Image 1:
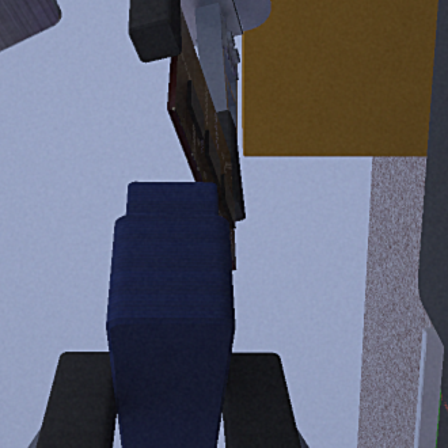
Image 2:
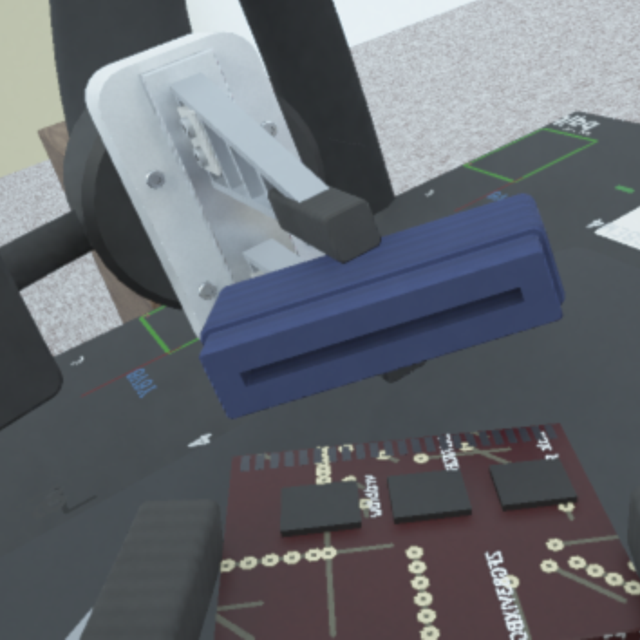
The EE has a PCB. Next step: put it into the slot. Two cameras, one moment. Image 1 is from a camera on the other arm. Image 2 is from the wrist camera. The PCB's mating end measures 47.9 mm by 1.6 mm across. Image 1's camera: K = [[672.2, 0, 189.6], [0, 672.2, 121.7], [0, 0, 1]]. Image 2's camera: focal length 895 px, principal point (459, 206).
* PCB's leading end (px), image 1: (205, 198)
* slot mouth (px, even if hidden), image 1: (171, 284)
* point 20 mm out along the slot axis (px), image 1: (172, 198)
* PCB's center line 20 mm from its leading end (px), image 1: (204, 137)
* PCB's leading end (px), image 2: (401, 443)
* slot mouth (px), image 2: (381, 337)
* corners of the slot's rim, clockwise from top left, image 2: (239, 373), (520, 286), (525, 301), (245, 387)
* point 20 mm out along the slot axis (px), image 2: (375, 403)
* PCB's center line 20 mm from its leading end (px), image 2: (419, 533)
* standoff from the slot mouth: 21 mm
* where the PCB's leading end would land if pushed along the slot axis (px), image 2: (403, 368)
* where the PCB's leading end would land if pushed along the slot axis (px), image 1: (207, 289)
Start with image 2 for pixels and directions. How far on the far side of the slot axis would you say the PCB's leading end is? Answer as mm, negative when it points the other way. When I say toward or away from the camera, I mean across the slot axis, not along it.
+6
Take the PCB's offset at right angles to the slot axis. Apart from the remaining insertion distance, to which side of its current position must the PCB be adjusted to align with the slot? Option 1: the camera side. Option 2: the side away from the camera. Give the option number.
1
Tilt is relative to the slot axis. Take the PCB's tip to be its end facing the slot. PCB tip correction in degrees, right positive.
8
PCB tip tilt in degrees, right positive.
-8
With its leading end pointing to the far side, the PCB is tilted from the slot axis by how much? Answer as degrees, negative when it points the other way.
+1
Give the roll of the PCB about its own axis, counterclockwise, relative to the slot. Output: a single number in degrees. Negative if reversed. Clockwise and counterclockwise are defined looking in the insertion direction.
-18
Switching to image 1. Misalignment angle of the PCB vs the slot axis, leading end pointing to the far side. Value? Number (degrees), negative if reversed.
-8
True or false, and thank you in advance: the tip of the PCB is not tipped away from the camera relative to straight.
True
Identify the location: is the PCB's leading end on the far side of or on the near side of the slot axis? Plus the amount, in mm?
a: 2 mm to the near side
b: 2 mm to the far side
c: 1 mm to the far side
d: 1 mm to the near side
b
